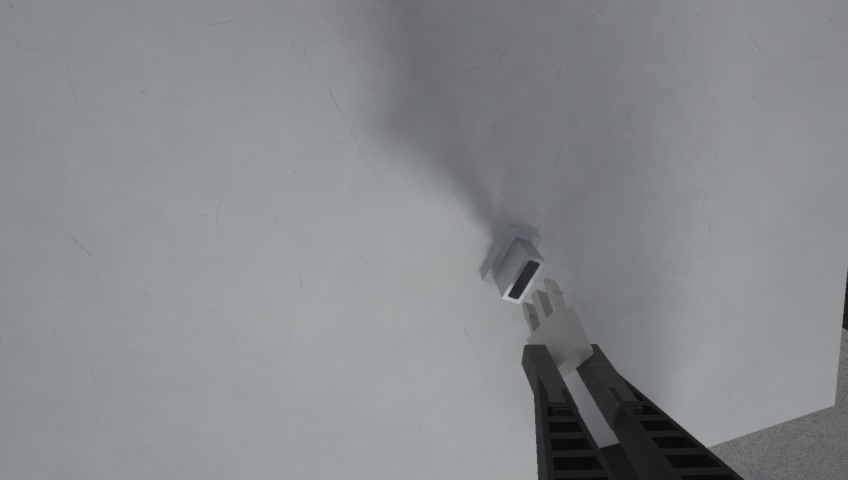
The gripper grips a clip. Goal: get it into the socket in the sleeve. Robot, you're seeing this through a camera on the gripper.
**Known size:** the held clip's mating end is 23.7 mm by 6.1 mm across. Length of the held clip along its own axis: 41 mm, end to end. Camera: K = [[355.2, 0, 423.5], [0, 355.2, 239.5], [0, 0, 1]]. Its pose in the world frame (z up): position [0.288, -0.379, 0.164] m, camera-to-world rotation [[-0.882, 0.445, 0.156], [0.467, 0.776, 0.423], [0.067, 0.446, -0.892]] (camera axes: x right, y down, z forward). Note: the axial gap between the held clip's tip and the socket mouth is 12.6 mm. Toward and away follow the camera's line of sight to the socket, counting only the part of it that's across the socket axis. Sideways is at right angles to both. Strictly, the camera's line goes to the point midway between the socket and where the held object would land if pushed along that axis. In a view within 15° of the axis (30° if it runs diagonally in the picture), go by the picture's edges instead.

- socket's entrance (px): (523, 280)
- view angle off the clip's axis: 51°
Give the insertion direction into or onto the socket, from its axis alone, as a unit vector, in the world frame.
[0.00, 0.00, -1.00]
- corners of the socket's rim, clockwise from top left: (529, 259), (540, 263), (518, 300), (507, 296)
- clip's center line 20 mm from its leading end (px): (550, 326)
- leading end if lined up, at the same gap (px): (531, 294)
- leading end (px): (538, 293)
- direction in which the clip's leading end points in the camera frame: [-0.02, -0.64, 0.77]
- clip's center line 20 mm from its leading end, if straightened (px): (554, 318)
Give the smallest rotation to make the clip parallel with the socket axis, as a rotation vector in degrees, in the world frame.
[10, -8, 0]
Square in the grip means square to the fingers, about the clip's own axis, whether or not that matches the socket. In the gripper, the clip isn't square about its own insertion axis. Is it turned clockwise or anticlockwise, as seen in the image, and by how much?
clockwise, 22°
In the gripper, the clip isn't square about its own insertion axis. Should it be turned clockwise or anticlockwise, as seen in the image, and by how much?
anticlockwise, 22°
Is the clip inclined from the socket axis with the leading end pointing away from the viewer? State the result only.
no
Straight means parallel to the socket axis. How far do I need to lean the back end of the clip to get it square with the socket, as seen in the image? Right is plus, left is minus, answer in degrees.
9°
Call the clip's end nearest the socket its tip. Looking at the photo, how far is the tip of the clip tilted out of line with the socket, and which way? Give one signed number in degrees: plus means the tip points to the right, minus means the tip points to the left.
9°
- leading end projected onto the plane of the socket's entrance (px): (529, 279)
